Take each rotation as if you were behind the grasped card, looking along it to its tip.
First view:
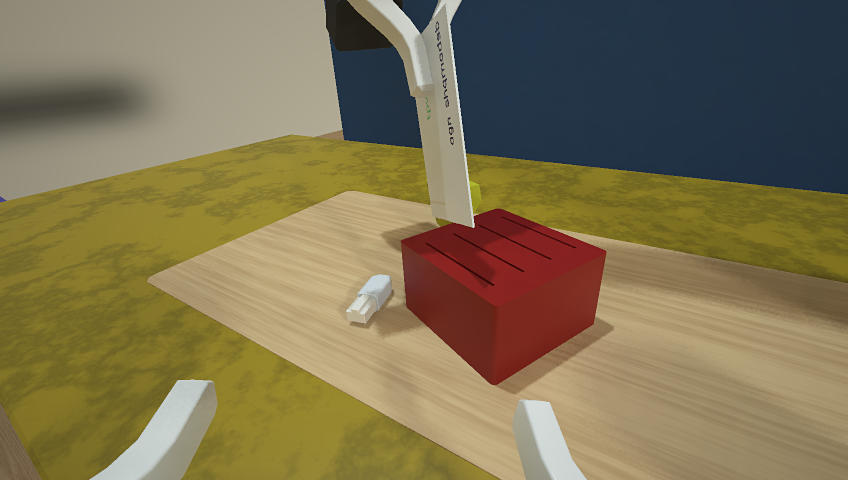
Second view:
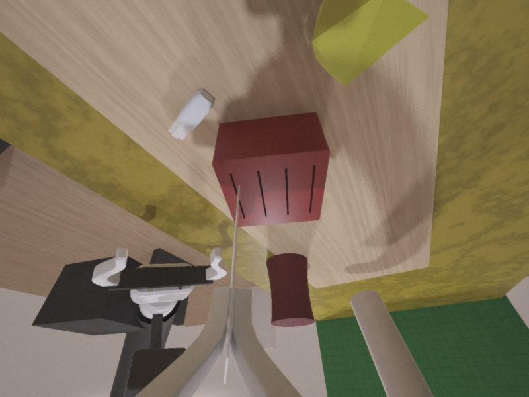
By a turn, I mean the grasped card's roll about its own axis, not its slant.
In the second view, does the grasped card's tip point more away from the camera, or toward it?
Away
